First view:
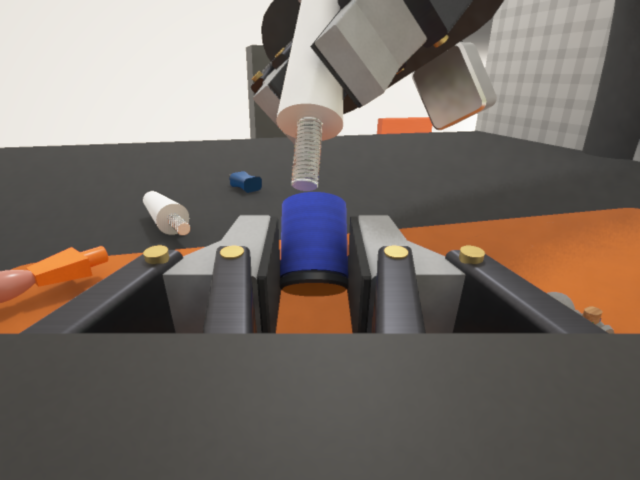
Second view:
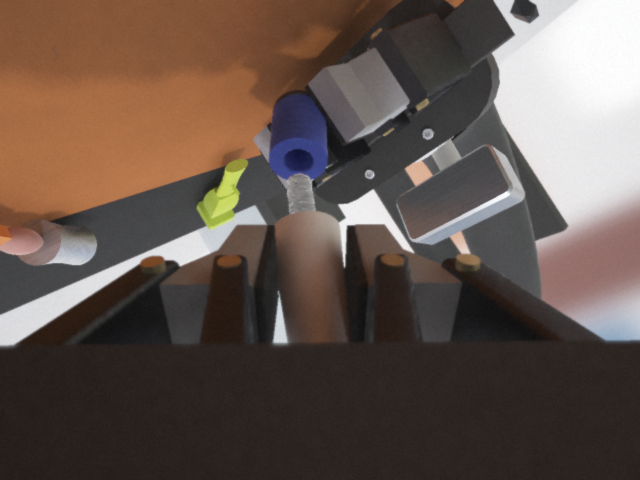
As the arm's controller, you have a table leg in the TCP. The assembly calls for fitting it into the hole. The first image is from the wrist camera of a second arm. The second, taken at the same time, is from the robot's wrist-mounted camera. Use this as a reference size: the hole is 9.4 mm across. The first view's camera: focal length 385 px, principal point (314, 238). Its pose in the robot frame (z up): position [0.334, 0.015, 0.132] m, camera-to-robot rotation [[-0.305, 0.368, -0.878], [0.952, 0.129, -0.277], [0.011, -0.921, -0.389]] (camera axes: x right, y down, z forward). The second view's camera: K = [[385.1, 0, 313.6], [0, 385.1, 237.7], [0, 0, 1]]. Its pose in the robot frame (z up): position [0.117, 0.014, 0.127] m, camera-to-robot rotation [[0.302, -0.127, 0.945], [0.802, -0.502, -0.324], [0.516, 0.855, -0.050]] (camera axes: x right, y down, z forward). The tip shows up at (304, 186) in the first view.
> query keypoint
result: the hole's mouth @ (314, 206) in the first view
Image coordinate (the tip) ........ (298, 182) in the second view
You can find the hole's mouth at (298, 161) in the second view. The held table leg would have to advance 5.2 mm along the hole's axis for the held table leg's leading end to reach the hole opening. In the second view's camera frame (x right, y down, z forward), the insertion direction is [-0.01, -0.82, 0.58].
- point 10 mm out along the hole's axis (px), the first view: (314, 175)
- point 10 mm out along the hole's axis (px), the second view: (297, 184)
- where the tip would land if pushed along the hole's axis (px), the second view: (298, 170)
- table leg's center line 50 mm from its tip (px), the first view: (317, 42)
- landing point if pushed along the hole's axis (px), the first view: (304, 202)
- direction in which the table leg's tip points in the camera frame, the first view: [-0.08, 0.96, -0.27]

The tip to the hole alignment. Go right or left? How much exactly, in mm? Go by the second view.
left, 0.3 mm

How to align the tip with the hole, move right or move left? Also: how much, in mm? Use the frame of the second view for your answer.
left, 0.3 mm
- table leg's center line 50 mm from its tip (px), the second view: (318, 333)
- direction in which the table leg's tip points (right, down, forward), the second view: [-0.12, -0.81, 0.58]

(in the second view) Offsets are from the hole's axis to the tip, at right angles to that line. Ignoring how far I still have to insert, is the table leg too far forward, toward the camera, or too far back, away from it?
It's too far back.

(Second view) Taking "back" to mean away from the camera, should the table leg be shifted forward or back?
forward

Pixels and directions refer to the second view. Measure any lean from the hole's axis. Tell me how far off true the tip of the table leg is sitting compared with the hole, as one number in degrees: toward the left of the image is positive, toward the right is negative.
6°

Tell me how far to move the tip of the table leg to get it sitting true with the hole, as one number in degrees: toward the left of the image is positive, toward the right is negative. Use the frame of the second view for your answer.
-6°

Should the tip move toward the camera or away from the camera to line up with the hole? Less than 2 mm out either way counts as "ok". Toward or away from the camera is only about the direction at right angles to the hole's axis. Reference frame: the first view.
away

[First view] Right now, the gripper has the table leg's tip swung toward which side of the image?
Left
